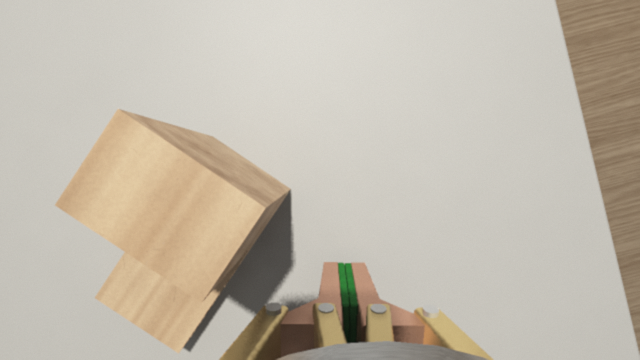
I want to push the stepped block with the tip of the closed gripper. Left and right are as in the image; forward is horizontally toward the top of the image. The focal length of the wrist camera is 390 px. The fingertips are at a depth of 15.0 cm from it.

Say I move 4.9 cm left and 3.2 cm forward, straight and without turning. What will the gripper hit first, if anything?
The stepped block

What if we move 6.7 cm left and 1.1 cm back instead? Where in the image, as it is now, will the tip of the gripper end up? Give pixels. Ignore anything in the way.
(169, 315)

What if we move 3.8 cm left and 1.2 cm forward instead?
(245, 257)

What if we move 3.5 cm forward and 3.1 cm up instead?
(350, 204)
